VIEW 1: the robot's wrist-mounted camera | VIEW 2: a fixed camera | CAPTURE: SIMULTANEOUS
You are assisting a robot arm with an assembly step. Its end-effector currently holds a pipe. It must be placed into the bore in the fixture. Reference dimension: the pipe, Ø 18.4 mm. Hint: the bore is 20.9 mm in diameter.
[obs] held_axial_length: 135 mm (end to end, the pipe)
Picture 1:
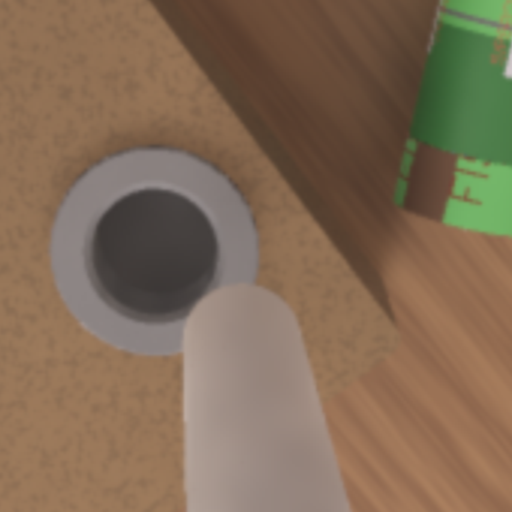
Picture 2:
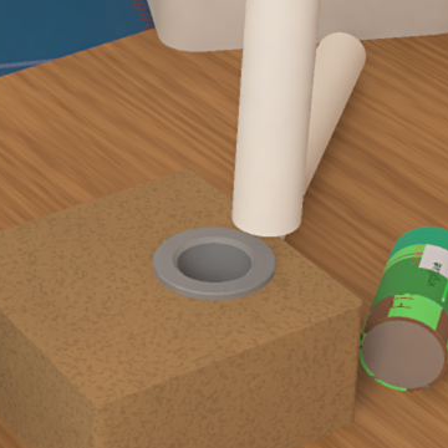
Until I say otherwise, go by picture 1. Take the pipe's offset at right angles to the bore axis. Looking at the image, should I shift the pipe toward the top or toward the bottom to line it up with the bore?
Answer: Shift it toward the top of the image.

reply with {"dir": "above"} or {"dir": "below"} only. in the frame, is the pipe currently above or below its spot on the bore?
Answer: {"dir": "below"}

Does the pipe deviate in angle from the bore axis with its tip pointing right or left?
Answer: Left

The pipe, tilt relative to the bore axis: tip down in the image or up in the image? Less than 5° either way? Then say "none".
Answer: none

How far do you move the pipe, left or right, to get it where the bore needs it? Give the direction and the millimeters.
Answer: 14.3 mm left

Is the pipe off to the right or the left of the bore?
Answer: It's off to the right.
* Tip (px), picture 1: (241, 342)
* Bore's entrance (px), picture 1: (154, 254)
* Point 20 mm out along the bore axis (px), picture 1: (148, 281)
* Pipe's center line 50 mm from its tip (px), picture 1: (255, 432)
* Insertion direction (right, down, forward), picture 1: [0.00, -0.38, 0.92]
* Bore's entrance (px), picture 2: (214, 259)
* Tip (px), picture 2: (266, 218)
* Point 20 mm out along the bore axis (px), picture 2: (215, 198)
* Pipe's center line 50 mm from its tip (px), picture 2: (279, 49)
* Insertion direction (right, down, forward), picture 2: [0.04, 0.83, 0.56]
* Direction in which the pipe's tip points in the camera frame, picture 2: [0.01, 0.84, 0.55]
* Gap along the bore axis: 20.0 mm
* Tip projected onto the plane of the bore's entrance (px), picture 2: (264, 280)
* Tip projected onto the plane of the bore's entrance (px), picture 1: (241, 311)
